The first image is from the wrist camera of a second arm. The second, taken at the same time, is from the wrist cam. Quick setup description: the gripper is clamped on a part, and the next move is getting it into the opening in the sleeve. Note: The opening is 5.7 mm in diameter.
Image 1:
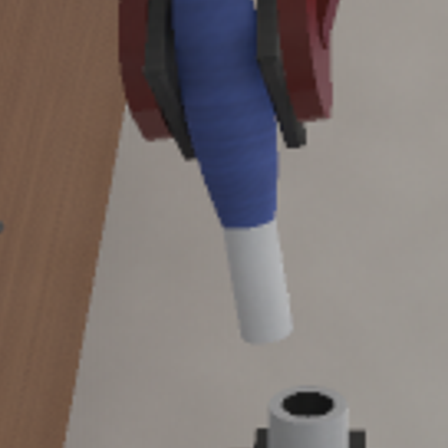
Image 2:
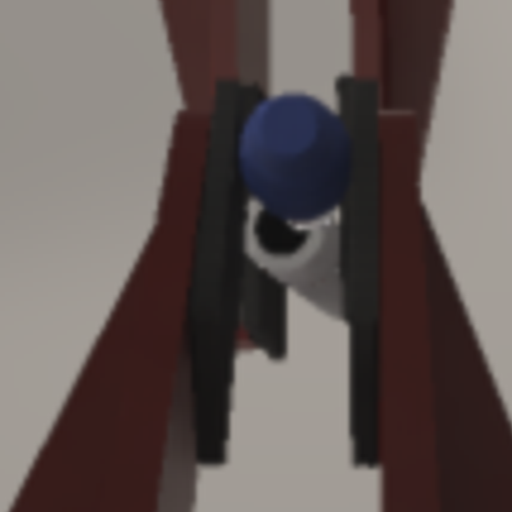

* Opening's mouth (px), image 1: (308, 404)
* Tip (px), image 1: (267, 334)
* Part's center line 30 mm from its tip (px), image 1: (220, 50)
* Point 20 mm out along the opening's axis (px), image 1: (309, 229)
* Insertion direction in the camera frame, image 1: [-0.01, 0.94, 0.33]
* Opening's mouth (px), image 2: (282, 227)
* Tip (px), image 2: (308, 201)
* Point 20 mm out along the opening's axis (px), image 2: (236, 186)
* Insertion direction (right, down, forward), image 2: [0.19, 0.40, 0.90]
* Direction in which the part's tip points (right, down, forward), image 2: [0.04, 0.34, 0.94]
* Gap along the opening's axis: 8.5 mm
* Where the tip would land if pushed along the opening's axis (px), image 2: (324, 217)
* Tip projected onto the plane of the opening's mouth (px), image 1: (267, 406)
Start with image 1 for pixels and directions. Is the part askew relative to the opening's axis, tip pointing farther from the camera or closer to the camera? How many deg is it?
Closer, 5°
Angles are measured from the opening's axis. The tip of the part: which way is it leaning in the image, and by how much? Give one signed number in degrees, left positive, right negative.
-8°
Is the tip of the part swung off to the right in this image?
Yes.
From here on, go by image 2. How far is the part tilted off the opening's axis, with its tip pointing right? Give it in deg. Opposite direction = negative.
-9
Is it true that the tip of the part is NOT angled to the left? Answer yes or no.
no
